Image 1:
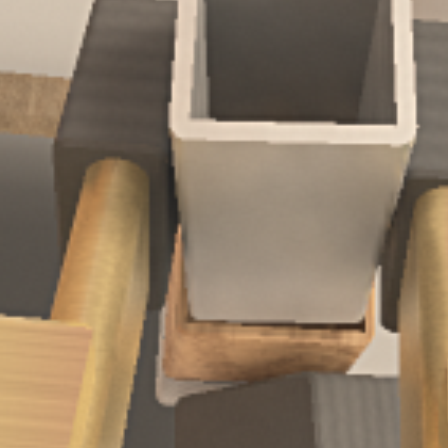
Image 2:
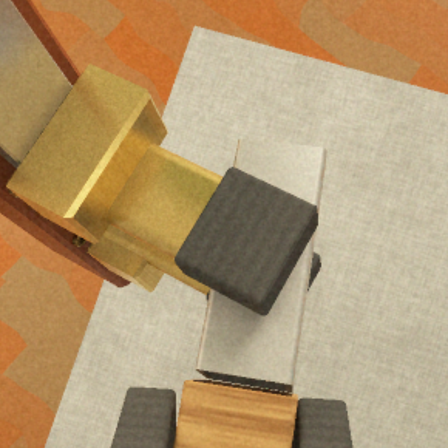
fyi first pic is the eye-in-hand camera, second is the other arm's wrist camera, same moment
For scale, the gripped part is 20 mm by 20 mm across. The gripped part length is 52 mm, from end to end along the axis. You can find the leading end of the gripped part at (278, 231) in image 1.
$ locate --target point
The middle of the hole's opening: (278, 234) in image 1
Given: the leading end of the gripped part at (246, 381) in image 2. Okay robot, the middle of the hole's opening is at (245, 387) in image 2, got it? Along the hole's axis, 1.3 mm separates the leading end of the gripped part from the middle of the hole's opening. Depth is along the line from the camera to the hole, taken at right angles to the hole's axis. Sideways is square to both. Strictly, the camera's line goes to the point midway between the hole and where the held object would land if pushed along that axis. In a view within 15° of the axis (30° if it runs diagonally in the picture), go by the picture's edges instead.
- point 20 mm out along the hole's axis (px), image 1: (303, 174)
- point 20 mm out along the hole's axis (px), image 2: (259, 295)
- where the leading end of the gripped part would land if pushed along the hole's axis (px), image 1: (277, 234)
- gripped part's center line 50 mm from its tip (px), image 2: (281, 169)

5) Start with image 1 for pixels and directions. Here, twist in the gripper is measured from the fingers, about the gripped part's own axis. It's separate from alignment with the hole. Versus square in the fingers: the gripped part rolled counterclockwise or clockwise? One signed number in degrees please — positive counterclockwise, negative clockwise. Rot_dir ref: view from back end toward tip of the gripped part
4

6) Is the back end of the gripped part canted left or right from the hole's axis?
left

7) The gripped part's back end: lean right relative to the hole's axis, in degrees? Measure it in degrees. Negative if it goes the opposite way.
-6
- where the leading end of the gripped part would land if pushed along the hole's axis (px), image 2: (245, 387)
